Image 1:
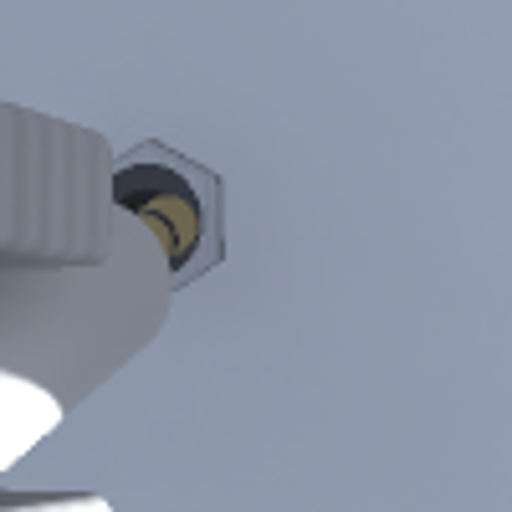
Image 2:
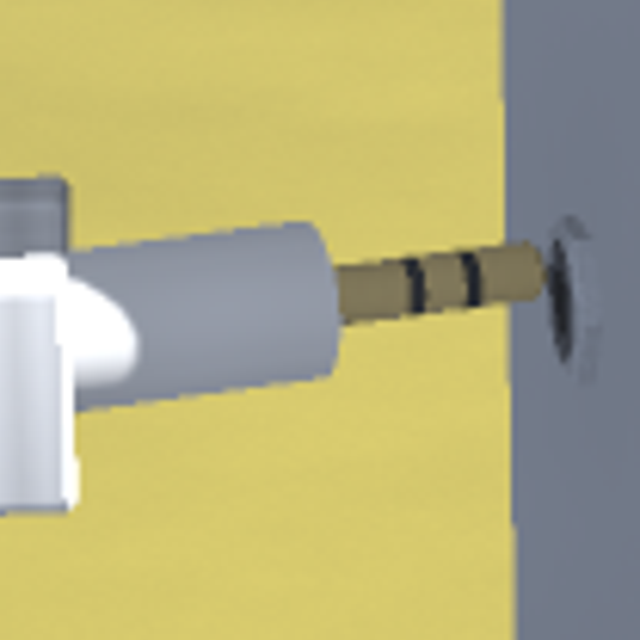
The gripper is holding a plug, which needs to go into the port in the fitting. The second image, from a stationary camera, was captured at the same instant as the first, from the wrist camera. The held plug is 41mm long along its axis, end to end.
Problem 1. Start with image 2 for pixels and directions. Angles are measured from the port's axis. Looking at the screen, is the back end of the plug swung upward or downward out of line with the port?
downward

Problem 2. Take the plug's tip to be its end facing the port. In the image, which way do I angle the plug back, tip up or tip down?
Tip down
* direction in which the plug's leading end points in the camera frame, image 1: [0.41, -0.29, 0.87]
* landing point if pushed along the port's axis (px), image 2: (560, 267)
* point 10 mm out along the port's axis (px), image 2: (393, 313)
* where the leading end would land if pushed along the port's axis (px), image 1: (178, 221)
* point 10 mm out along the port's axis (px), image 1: (88, 229)

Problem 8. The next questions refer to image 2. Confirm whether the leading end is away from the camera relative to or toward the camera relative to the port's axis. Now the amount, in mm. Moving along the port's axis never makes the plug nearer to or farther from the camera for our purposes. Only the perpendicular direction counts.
toward, 1 mm

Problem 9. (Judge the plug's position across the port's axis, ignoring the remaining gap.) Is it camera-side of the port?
Yes.
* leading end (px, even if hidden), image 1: (172, 222)
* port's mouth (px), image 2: (561, 301)

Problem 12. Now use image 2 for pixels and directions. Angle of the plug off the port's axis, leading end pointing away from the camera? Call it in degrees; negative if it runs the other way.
10

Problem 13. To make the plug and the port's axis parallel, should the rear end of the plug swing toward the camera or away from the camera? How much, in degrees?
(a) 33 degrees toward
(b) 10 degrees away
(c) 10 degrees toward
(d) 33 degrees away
b
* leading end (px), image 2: (539, 269)
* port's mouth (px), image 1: (146, 221)

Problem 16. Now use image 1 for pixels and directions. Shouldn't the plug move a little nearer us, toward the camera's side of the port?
No

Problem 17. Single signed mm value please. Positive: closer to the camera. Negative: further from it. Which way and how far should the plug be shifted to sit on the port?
-2
